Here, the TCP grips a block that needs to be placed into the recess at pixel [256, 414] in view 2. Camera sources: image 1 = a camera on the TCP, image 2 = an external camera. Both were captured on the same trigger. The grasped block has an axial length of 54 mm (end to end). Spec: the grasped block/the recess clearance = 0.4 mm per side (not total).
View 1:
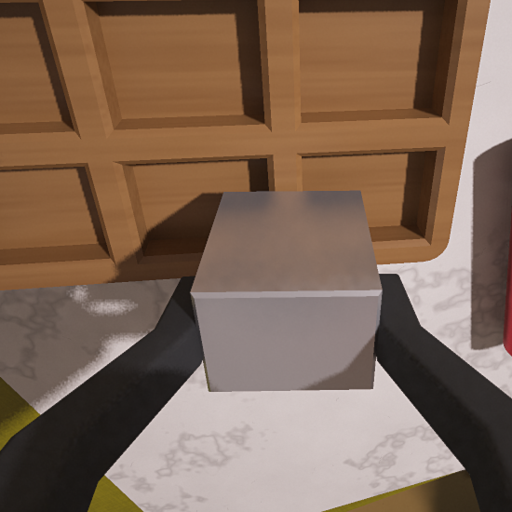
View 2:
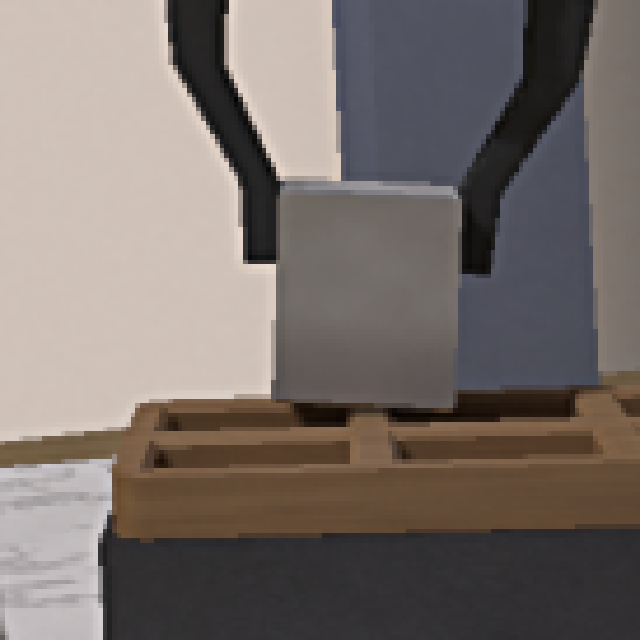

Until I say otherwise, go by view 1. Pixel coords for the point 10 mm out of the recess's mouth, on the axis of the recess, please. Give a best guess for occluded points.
(374, 217)
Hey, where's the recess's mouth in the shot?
(368, 203)
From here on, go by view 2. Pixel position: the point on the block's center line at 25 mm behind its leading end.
(364, 299)
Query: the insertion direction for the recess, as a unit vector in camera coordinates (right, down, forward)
[0.06, 1.00, 0.01]
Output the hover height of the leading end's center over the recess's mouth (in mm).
2.2
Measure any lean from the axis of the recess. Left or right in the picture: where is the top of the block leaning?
Right
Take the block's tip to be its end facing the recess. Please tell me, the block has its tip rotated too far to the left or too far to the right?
Too far to the left.
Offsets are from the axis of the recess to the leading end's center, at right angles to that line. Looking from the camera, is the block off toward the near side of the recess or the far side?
Far side
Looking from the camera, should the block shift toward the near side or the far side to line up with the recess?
Near side
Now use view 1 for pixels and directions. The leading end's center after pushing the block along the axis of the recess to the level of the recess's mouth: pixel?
(293, 230)
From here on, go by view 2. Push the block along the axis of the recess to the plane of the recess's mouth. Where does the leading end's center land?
(361, 404)
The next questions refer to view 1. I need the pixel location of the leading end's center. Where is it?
(293, 233)
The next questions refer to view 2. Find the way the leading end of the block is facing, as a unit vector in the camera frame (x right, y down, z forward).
[-0.04, 1.00, 0.02]
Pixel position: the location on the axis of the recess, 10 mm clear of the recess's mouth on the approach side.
(254, 375)
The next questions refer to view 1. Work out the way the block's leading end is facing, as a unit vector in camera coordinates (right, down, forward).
[-0.02, -0.53, 0.85]
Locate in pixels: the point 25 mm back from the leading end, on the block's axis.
(291, 277)
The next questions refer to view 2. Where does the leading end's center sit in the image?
(360, 396)
